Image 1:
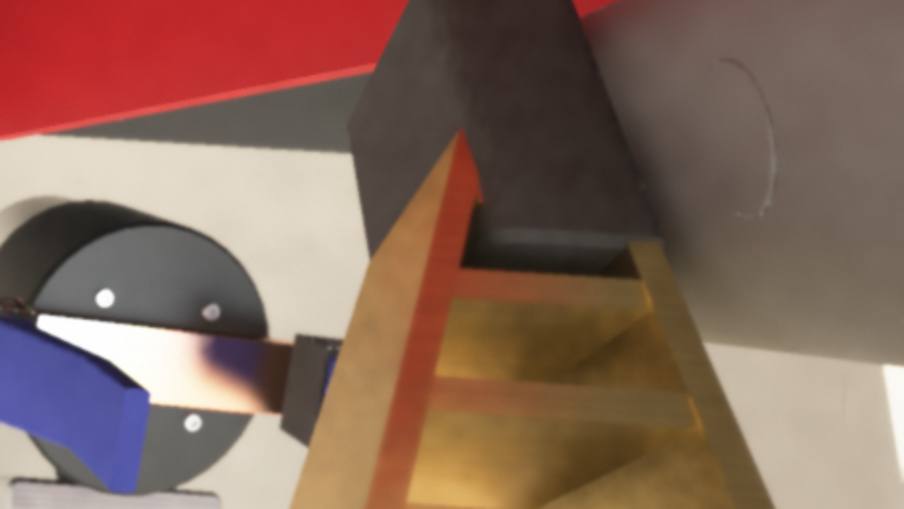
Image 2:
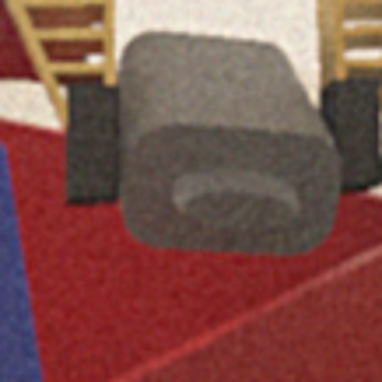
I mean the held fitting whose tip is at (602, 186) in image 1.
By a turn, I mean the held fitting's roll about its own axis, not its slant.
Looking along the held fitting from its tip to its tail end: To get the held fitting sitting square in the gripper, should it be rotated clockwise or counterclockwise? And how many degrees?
7 degrees counterclockwise
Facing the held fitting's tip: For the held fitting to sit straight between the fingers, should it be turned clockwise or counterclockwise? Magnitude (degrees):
7 degrees counterclockwise
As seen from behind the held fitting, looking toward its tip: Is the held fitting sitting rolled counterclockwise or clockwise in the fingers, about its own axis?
Counterclockwise
